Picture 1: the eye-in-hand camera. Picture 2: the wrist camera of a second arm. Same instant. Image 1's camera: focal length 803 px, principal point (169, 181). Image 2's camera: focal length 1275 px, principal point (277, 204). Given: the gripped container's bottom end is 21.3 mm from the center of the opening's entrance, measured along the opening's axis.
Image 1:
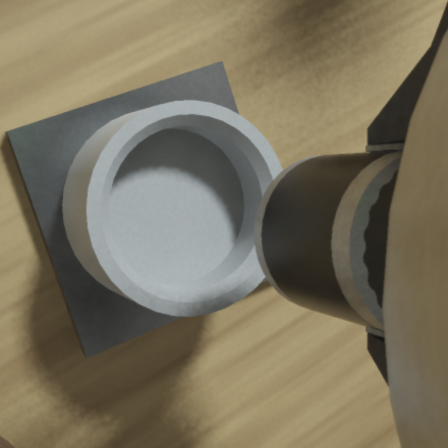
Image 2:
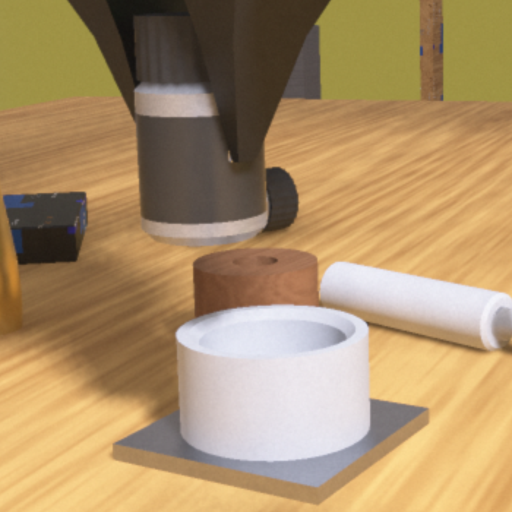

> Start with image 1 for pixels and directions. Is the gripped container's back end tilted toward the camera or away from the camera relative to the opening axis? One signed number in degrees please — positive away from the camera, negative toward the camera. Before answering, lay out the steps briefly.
Leading end at (317, 231)
10 mm back along its center line: (352, 235)
If it were straight, that would be at (352, 235)
The difference has a component of 0.2 px away from the camera
At about 5.89 px/mm, that's 0.2 / 5.89 = 0.0 mm
Its back end leans asin(0.0 / 10) = 0° that way
=> 0
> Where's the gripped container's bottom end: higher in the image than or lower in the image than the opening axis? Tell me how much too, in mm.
lower, 1.7 mm
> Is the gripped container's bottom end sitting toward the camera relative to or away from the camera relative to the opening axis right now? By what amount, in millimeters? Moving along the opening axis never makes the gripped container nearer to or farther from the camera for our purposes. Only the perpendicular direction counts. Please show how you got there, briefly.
Image 1: leading end at (317, 231), opening at (192, 208)
Image 2: leading end at (204, 234), opening at (272, 330)
Let g be the gap along the axis, d the offset away from image 1's camera, and s the offset downward in image 1
s ≈ 1.7 mm
In image 1 it looks 20.3 mm out along the axis: 0.36 g + 0.93 d - 0.02 s = 20.3
In image 2 it looks 18.9 mm out along the axis: 0.96 g - 0.15 d + 0.23 s = 18.9
Solving: g = 21.4 mm, d = 13.6 mm
=> away, 13.6 mm
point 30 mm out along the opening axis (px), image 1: (266, 214)
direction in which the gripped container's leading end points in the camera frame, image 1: [-0.33, 0.00, 0.94]
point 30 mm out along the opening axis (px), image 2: (267, 183)
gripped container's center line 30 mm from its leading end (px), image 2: (198, 80)
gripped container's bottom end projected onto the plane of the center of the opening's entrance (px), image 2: (209, 340)
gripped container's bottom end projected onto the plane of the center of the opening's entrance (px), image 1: (259, 225)
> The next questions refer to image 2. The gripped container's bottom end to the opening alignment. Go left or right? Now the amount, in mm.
right, 12.6 mm
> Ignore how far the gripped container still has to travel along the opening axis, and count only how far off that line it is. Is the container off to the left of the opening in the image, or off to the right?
It's off to the left.
